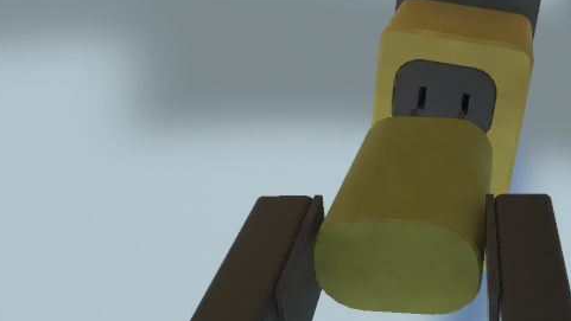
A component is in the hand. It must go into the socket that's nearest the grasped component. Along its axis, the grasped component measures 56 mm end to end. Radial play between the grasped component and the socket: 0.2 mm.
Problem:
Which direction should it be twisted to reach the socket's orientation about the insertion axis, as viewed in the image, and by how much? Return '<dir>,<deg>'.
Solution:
clockwise,8
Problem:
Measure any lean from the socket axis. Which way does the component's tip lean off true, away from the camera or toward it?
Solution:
Toward
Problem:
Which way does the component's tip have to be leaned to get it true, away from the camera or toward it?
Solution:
Away
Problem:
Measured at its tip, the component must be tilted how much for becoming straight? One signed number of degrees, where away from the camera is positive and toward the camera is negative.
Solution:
+2°
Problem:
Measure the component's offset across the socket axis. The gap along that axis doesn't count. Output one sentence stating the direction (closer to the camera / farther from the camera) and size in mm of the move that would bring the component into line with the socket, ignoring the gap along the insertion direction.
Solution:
Move it 1 mm farther from the camera.
